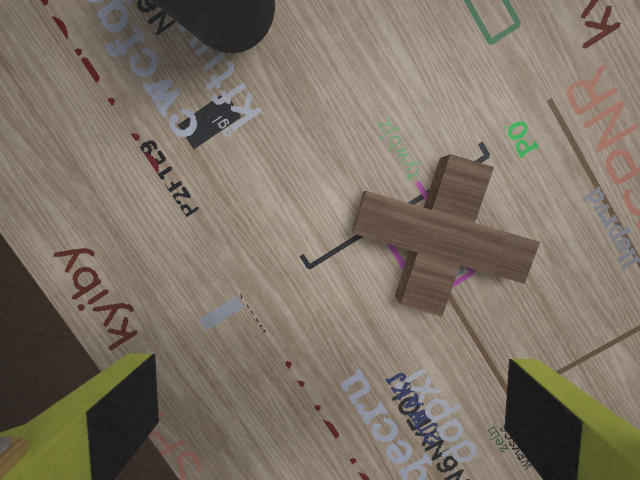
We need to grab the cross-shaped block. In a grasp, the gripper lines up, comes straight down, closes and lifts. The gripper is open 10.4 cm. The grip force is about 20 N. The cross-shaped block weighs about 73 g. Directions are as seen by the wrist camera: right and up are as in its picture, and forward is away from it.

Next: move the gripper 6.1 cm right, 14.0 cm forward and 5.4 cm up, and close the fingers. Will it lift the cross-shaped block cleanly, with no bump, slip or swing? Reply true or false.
false
